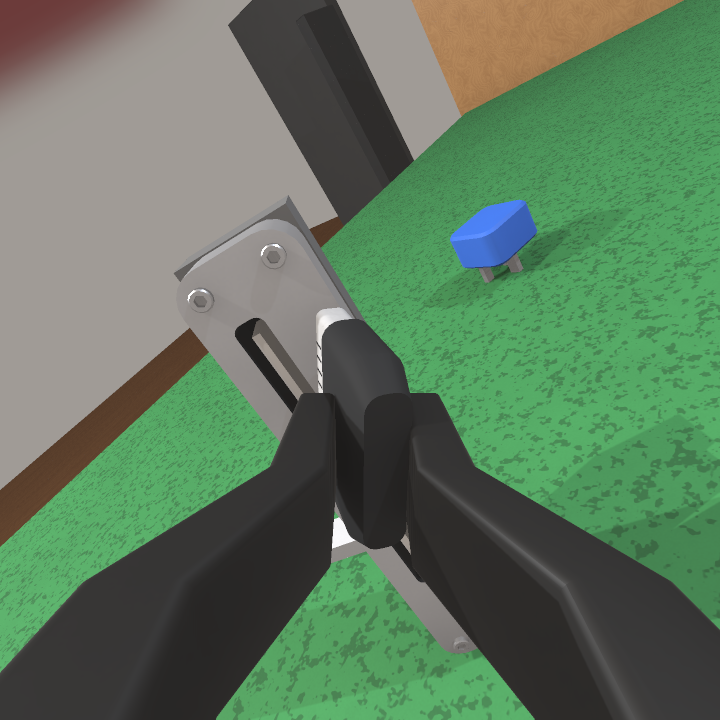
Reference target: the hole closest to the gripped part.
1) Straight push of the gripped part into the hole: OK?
Not yet. Tilt the gripped part's rear end 12 degrees to the left, pivoting on its leading end. Turn it 30 degrees anticlockwise, as seen from its rear end. Move the gripped part 8.7 mm to the left and 1.6 mm away from the viewer. Then slide it straight in.
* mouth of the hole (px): [291, 386]
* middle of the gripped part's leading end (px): [332, 383]
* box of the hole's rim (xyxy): [235, 318, 342, 446]
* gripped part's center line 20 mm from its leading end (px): [362, 434]
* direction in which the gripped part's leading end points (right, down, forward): [-0.31, -0.40, 0.86]
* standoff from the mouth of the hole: 2.3 mm
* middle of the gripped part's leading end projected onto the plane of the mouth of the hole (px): [332, 379]
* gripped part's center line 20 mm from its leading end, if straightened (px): [337, 435]
